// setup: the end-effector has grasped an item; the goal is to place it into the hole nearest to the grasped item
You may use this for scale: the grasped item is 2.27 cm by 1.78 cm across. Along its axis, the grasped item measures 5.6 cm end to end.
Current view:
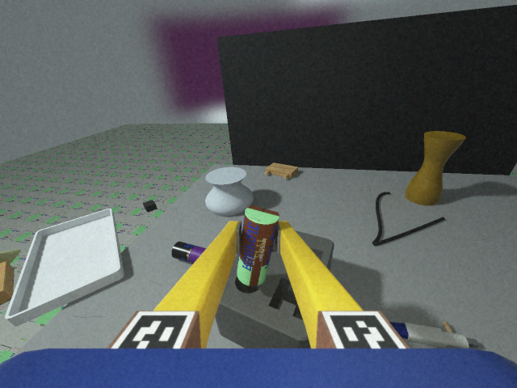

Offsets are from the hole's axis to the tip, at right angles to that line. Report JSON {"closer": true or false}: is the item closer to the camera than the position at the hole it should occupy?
{"closer": true}

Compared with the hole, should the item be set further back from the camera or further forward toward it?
Further back

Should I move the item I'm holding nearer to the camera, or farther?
I should move it farther.

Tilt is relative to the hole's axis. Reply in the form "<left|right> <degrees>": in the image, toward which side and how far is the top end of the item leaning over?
right 12

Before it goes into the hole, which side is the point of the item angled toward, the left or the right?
It's angled toward the left.

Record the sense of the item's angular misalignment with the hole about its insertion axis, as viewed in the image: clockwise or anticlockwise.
anticlockwise

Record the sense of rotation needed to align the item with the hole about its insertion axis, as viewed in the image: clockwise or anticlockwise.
clockwise

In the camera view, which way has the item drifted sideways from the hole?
To the right
